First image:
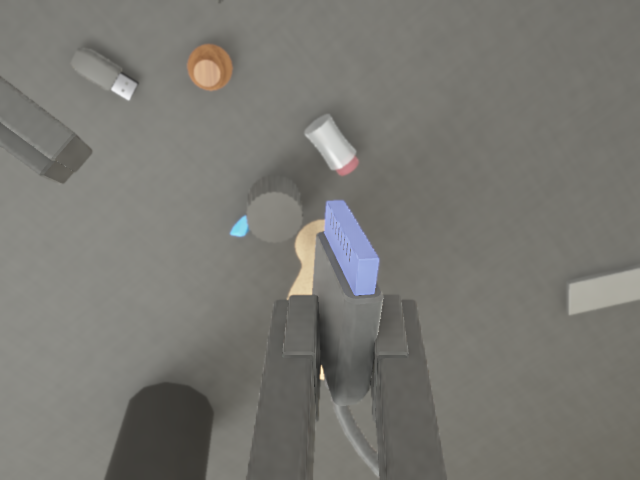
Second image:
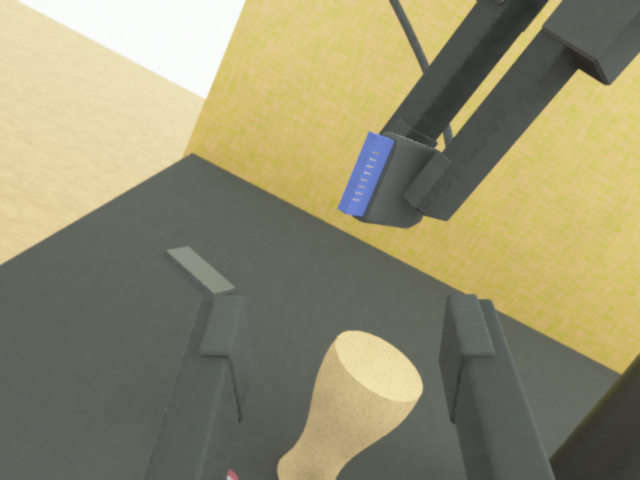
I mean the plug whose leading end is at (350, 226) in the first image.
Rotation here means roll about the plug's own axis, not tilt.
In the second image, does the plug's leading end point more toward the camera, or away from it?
toward

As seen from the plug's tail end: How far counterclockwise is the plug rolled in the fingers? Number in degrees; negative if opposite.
-15
